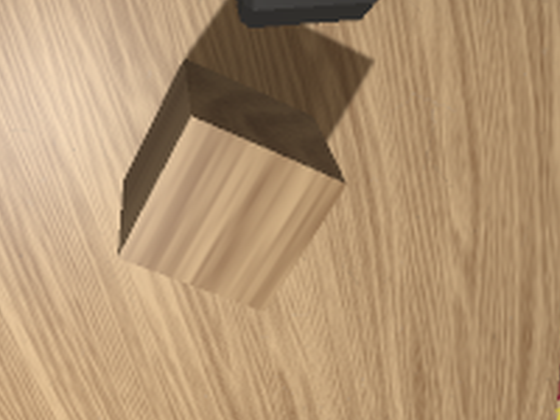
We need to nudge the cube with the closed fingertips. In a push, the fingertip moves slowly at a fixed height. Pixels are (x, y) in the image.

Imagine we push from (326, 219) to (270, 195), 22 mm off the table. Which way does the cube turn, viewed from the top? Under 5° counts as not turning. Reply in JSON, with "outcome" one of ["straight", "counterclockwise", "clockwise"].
{"outcome": "straight"}
